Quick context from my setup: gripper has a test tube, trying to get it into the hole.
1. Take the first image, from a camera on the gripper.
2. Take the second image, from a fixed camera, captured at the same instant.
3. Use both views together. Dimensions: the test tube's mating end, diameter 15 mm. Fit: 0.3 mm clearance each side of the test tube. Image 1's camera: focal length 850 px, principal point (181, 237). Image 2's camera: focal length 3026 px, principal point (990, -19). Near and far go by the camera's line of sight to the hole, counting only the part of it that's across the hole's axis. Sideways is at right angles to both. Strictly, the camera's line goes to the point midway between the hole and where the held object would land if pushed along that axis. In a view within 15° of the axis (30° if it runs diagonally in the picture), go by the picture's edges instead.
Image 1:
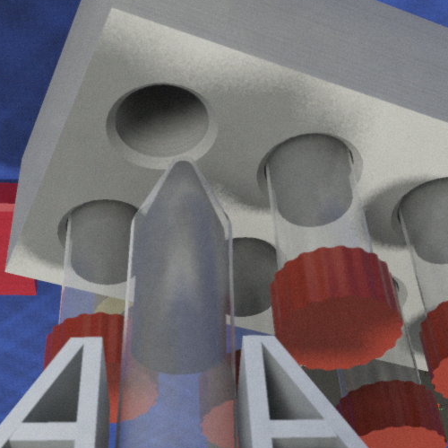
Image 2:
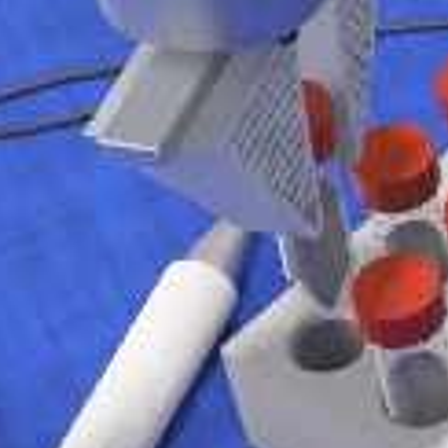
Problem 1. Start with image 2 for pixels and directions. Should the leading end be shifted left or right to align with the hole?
Left
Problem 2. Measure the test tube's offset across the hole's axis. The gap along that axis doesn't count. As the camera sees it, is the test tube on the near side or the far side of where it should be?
the far side
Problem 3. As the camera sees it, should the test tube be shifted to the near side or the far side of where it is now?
the near side
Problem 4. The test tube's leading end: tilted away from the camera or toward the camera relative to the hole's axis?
Away
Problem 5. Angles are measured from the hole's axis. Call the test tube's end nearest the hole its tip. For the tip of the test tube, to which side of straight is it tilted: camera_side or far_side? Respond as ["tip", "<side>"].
["tip", "far_side"]
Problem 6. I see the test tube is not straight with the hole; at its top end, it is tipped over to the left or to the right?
It is tipped to the right.
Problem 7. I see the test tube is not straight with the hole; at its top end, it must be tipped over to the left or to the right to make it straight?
It must be tipped to the left.
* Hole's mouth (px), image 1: (162, 128)
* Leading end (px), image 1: (183, 163)
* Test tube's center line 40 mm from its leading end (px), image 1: (177, 389)
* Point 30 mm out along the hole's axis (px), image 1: (163, 267)
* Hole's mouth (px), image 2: (329, 340)
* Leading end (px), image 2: (329, 303)
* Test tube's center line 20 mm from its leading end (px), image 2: (316, 244)
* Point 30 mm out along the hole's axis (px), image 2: (303, 246)
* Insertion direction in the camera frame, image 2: [0.04, 0.74, 0.67]
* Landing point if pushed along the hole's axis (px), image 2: (336, 329)
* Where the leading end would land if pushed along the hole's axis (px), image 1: (182, 129)
